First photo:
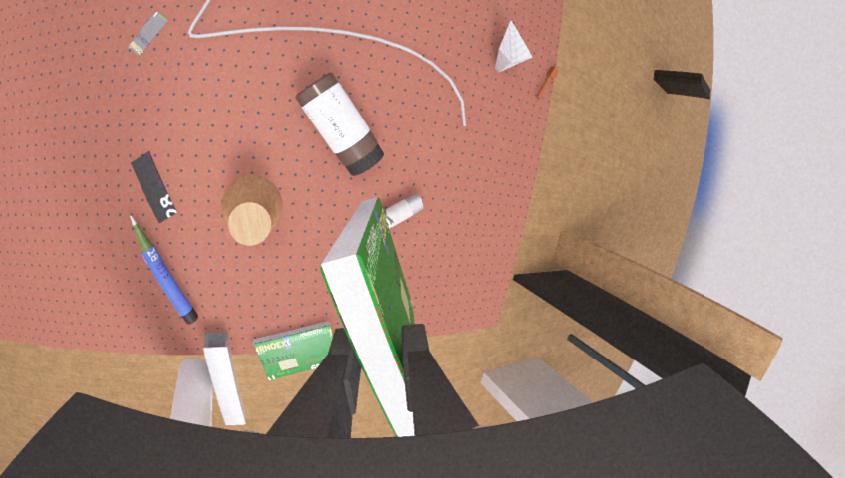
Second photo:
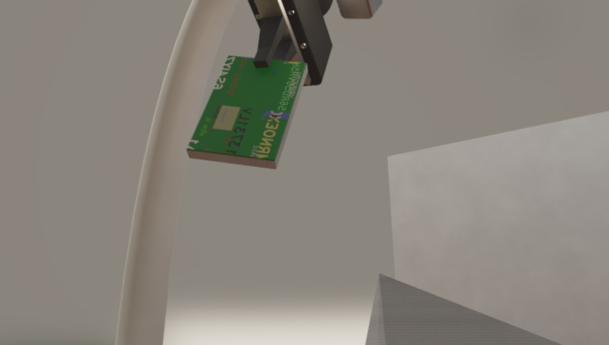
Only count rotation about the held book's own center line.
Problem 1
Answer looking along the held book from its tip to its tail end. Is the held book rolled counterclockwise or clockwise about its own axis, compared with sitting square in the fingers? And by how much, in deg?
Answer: 13° clockwise

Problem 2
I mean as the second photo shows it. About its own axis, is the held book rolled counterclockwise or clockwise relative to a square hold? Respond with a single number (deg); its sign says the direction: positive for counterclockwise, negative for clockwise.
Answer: -13

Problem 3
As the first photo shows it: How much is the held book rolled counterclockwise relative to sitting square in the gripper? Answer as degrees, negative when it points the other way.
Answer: +13

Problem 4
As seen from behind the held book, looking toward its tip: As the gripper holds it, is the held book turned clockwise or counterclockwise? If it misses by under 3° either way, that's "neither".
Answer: Counterclockwise
